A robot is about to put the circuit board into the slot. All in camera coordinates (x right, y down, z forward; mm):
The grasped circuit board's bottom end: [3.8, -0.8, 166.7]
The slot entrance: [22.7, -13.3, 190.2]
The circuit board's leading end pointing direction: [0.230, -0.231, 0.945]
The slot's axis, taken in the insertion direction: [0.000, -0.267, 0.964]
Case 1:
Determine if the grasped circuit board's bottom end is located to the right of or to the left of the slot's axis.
left

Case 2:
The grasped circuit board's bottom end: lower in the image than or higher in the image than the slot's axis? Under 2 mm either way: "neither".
lower

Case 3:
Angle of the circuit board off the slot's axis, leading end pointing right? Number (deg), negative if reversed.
13

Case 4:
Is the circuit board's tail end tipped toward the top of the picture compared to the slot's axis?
yes
